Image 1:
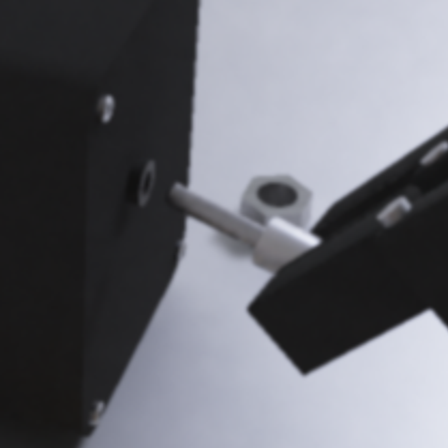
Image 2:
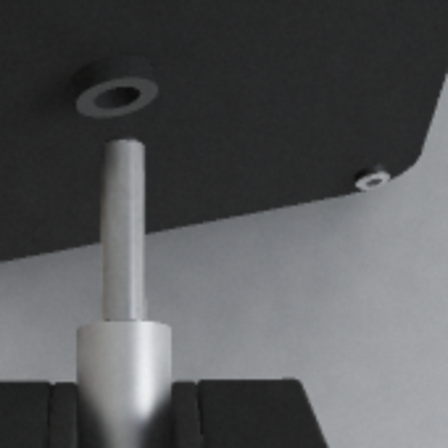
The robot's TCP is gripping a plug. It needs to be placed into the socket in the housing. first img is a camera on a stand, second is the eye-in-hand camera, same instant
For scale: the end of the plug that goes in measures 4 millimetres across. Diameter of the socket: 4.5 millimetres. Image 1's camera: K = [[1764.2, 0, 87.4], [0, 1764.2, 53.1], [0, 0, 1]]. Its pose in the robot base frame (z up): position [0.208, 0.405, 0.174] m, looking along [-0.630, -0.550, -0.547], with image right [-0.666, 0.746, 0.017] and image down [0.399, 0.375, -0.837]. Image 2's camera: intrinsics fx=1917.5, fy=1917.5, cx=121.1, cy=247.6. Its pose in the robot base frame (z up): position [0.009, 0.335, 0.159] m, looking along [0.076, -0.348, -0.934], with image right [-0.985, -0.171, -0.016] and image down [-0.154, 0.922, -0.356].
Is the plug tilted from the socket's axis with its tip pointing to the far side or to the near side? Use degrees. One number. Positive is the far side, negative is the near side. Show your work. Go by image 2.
If it were straight, the plug would be seen about 66° from end-on
It's seen about 73° from end-on
Its tail end leans 73 - 66 = 7° to the far side, so its tip points to the near side
Answer: -7
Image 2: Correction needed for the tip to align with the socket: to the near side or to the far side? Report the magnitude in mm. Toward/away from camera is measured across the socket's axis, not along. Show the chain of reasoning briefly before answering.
Image 2: tip at (122, 140), socket at (116, 97)
Image 1: tip at (169, 193), socket at (146, 183)
Let g be the gap along the axis, d the offset away from image 2's camera, and s the offset to the right in image 2
s ≈ -0.4 mm
In image 2 it looks 4.0 mm out along the axis: 0.91 g + 0.42 d = 4.0
In image 1 it looks 0.7 mm across the axis (down is positive): 0.73 d - 0.68 s = 0.7
Solving: g = 4.1 mm, d = 0.6 mm
Answer: near side, 0.6 mm
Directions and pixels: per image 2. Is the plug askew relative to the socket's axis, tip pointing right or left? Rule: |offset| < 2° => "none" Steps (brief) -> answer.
Tip at (122, 140)
20 mm back along its center line: (124, 351)
If it were straight, that would be at (166, 339)
The difference has a component of 44.4 px left
At about 11.07 px/mm, that's 44.4 / 11.07 = 4.0 mm
Its tail end leans asin(4.0 / 20) = 12° that way, so its tip points right
Answer: right
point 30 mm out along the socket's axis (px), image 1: (322, 225)
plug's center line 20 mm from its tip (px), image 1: (275, 246)
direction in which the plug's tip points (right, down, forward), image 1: [-0.84, -0.40, 0.36]
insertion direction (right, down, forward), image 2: [-0.20, -0.91, 0.35]
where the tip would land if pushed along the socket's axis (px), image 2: (113, 100)
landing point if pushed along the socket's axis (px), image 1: (145, 187)
